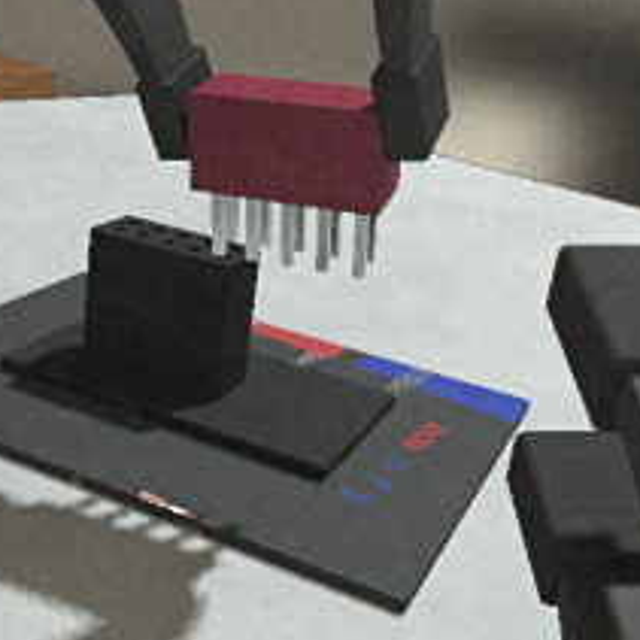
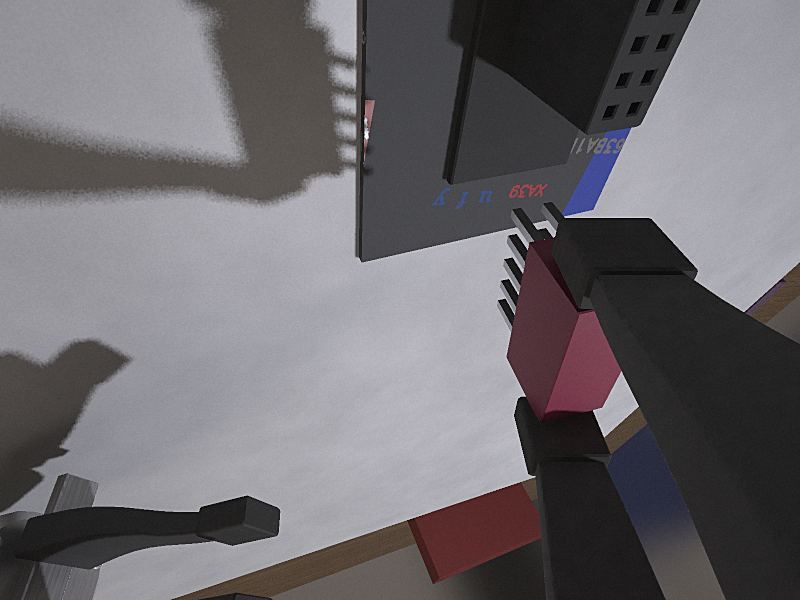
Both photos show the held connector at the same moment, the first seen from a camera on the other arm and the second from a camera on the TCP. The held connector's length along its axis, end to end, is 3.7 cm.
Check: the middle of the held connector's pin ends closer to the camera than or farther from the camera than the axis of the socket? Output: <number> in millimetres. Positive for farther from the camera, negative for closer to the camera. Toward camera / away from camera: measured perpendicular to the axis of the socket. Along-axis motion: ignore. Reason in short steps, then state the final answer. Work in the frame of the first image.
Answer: The first image: leading end at [293, 256], socket at [175, 238]
The second image: leading end at [521, 258], socket at [651, 43]
Let g be the gap along the axis, d the offset away from the first image's camera, and s the offset to the right in the first image
s ≈ 28.9 mm
In the first image it looks -1.6 mm out along the axis: 0.96 g + 0.29 d - 0.02 s = -1.6
In the second image it looks 54.3 mm across the axis (down is positive): -0.71 d + 0.7 s = 54.3
Solving: g = 13.4 mm, d = -48.0 mm
Answer: -48.0

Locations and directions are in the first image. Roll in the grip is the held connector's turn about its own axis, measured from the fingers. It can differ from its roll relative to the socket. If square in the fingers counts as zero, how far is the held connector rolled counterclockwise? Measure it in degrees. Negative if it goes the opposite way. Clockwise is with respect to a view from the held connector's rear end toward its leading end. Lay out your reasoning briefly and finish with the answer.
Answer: Across its leading end, its midline runs from [221, 245] to [369, 268]
Square in the fingers, that would run from [223, 242] to [367, 271]
So it's rolled about 5° counterclockwise
Answer: 5

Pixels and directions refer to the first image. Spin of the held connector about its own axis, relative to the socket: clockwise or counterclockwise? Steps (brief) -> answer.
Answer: Across its leading end, its midline runs from [221, 245] to [369, 268]
Matched to the socket, that would run from [224, 241] to [366, 272]
So it's rolled about 7° counterclockwise
Answer: Counterclockwise

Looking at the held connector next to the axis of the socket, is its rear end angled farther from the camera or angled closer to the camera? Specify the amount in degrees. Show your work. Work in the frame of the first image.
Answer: If it were straight, the held connector would be seen about 73° from end-on
It's seen about 65° from end-on
Its rear end leans 73 - 65 = 8° closer to the camera, so its leading end points farther from the camera
Answer: 8 deg closer

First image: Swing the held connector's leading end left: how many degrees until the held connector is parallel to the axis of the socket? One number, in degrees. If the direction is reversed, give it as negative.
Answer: 6

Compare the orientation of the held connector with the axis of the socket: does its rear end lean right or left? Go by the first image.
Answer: Left

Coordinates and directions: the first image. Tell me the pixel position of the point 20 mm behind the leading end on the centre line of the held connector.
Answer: [295, 170]

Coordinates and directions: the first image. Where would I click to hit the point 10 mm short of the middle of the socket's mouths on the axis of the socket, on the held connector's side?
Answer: [178, 202]

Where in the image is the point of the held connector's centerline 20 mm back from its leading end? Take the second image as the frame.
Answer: [556, 312]

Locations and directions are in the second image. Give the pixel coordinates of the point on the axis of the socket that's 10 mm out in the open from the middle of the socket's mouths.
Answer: [684, 60]

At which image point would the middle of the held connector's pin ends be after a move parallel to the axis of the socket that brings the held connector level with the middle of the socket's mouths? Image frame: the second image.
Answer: [496, 228]

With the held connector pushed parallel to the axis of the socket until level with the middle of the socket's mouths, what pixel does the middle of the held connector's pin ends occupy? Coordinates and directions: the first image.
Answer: [285, 313]
